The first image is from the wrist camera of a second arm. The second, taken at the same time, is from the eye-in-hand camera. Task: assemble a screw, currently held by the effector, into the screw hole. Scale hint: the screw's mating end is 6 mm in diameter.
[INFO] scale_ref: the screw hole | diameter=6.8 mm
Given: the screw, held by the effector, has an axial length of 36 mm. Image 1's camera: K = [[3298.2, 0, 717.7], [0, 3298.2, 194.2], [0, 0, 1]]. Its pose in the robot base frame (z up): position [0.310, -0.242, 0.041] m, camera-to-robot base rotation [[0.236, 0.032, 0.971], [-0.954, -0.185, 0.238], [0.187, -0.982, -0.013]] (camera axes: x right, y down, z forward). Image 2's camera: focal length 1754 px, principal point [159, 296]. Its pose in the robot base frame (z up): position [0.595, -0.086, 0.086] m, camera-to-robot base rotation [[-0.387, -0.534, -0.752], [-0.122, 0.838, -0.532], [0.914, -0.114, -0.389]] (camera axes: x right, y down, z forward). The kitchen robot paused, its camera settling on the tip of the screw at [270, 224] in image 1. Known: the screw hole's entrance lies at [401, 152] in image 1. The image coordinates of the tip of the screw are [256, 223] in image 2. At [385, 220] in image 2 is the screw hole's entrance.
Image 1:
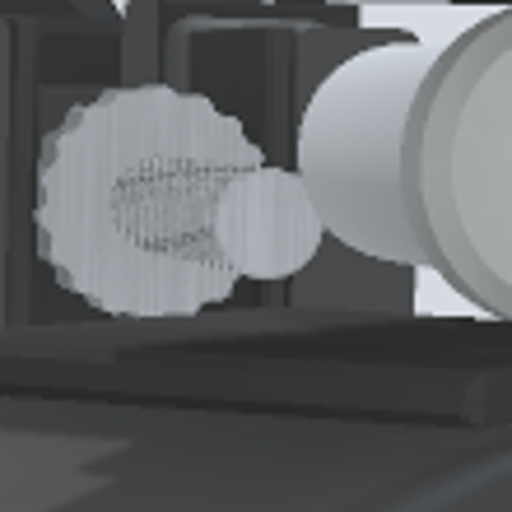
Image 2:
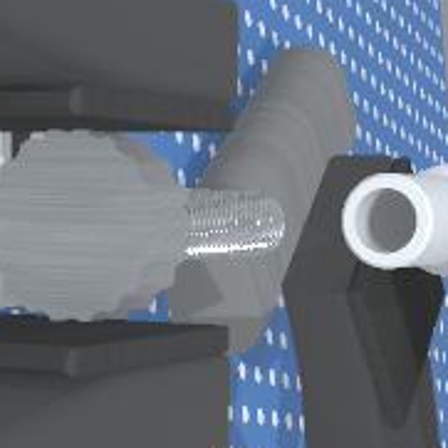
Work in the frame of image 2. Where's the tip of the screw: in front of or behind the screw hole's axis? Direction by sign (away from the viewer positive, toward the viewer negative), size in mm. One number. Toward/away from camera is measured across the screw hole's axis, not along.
+4.3
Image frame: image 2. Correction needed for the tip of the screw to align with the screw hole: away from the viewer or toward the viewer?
toward
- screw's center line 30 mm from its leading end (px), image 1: [158, 204]
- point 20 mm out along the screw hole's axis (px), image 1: [298, 144]
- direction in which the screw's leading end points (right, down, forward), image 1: [0.35, 0.03, -0.93]
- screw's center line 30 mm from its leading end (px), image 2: [107, 224]
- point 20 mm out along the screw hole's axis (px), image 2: [318, 221]
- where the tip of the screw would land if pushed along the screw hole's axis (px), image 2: [346, 222]
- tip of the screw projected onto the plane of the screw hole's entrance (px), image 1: [393, 246]
